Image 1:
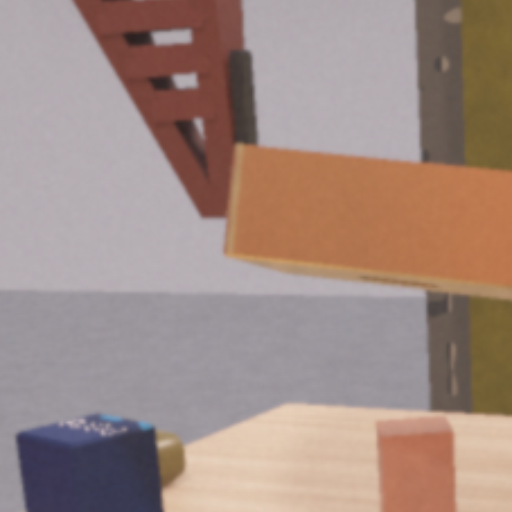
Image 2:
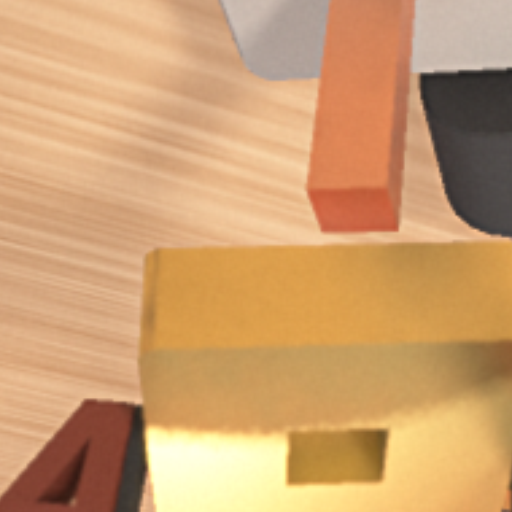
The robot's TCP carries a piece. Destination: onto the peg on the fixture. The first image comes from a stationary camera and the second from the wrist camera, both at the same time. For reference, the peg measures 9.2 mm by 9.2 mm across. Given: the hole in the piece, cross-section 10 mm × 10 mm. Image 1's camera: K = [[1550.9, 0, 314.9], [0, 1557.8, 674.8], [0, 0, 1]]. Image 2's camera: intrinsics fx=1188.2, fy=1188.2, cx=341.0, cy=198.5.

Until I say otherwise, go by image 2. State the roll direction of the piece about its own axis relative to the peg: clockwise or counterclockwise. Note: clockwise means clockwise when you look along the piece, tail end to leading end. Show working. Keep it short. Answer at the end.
Across its leading end, its midline runs from [155, 363] to [498, 353]
Matched to the peg, that would run from [162, 386] to [499, 329]
So it's rolled about 13° clockwise
Answer: Clockwise
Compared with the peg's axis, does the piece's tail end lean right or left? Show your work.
Leading end at [328, 358]
10 mm back along its center line: [334, 438]
If it were straight, that would be at [319, 446]
The difference has a component of 14.3 px right
At about 9.87 px/mm, that's 14.3 / 9.87 = 1.4 mm
Its tail end leans asin(1.4 / 10) = 8° that way, so its leading end points left
Answer: Right
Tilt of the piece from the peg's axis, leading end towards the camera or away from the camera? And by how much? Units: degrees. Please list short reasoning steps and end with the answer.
If it were straight, the piece would be seen about 64° from end-on
It's seen about 53° from end-on
Its tail end leans 64 - 53 = 11° towards the camera, so its leading end points away from the camera
Answer: Away, 11°
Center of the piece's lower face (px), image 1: [398, 281]
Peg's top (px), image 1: [413, 425]
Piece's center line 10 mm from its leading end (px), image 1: [408, 197]
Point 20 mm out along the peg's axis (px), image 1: [407, 266]
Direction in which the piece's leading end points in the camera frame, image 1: [-0.12, 0.97, 0.21]
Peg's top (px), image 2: [353, 210]
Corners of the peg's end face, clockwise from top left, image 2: [305, 189], [386, 186], [399, 231], [322, 233]
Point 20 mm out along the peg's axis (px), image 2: [337, 369]
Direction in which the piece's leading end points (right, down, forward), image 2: [-0.07, -0.71, 0.70]
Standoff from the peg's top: 18.3 mm
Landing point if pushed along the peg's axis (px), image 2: [343, 215]
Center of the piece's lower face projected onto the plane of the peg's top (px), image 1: [404, 427]
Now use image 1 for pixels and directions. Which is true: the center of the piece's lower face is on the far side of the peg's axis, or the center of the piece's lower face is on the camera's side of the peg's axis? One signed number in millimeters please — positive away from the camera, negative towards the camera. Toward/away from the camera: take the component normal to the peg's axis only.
-0.9
